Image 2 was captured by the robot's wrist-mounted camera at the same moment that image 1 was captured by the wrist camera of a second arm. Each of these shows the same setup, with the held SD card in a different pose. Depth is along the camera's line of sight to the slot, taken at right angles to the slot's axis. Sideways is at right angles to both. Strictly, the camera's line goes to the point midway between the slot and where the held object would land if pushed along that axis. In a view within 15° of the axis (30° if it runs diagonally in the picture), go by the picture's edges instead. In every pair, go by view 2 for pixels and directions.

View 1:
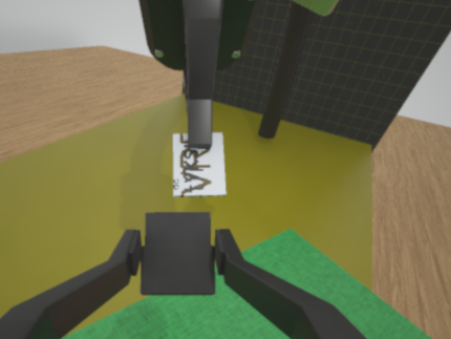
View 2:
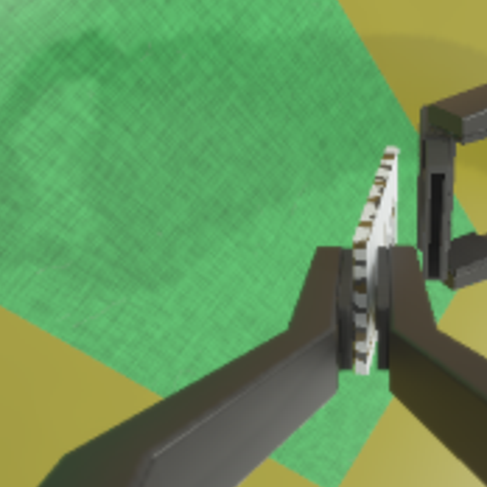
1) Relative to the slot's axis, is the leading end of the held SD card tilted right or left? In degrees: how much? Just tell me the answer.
right, 5°
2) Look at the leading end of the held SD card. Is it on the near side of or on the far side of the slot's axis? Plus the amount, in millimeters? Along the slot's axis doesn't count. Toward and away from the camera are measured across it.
near side, 10 mm
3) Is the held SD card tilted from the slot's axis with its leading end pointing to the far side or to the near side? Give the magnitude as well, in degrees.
near side, 1°
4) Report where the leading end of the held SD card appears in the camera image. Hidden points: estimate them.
(391,206)
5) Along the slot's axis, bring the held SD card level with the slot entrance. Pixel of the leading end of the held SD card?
(393,184)

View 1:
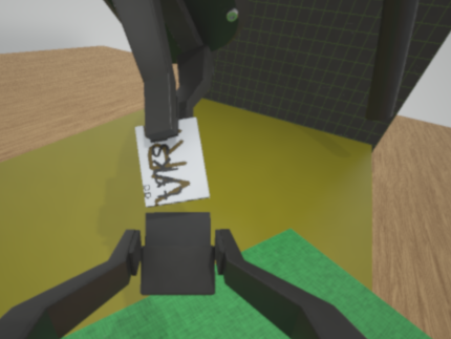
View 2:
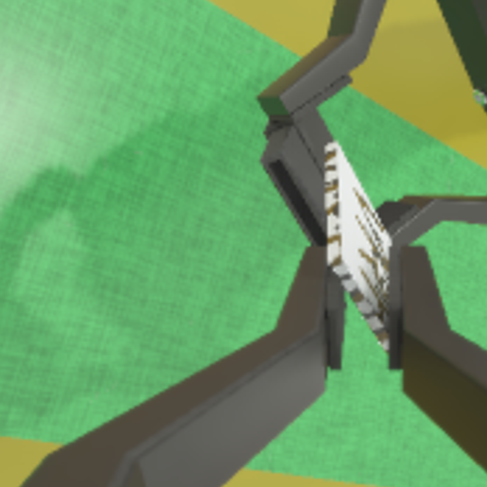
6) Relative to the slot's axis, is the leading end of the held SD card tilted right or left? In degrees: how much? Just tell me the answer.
left, 6°
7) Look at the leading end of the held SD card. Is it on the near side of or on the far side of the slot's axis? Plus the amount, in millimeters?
near side, 7 mm
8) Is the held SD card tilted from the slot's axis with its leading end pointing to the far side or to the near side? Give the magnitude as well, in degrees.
near side, 6°
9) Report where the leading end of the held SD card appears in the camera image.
(359,195)
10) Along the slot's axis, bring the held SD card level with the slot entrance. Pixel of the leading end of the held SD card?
(360,190)

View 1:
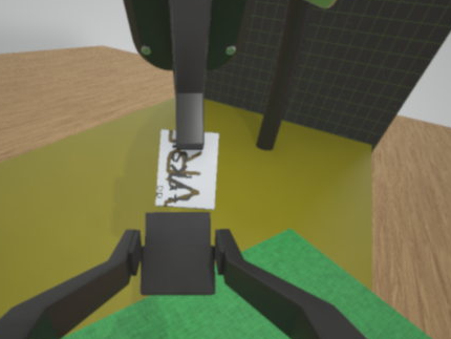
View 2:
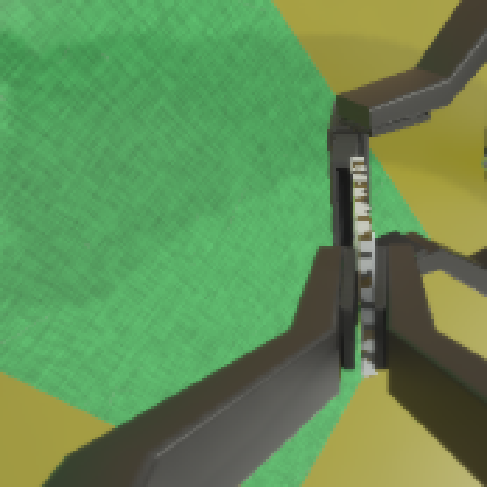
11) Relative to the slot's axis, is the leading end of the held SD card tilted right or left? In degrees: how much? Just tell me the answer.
left, 4°
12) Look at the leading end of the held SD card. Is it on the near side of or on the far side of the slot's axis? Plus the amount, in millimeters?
near side, 3 mm
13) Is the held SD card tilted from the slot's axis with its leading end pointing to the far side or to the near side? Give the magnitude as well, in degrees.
far side, 5°
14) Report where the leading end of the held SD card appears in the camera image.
(359,217)
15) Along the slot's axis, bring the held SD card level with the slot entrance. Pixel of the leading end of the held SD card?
(359,213)

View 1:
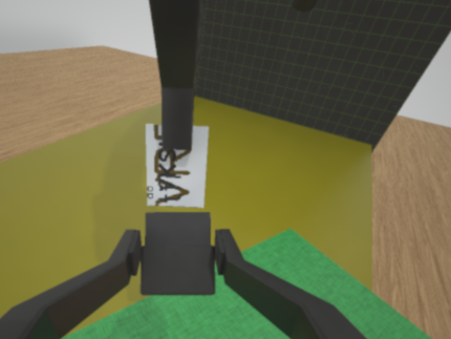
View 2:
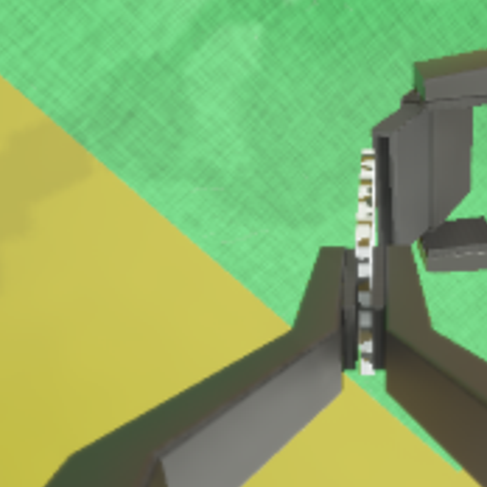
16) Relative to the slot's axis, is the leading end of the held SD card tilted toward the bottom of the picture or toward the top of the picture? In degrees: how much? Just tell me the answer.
up, 19°
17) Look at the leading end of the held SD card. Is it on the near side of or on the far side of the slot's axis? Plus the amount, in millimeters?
far side, 2 mm
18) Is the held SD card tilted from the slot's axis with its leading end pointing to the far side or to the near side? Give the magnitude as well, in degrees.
far side, 22°
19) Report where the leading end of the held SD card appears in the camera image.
(369,209)
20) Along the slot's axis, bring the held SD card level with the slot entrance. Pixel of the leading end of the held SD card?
(378,200)

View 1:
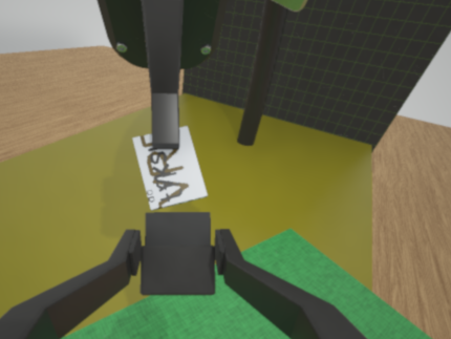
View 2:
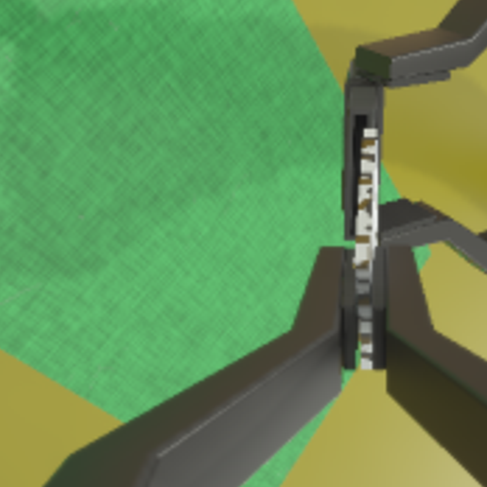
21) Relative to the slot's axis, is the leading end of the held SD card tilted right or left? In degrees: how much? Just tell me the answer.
left, 2°
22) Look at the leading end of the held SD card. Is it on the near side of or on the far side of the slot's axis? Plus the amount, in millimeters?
near side, 1 mm
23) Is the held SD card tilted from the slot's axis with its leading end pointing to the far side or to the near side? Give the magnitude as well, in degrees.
near side, 15°
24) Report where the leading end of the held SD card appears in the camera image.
(371,183)
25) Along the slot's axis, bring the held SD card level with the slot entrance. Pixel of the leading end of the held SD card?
(372,175)
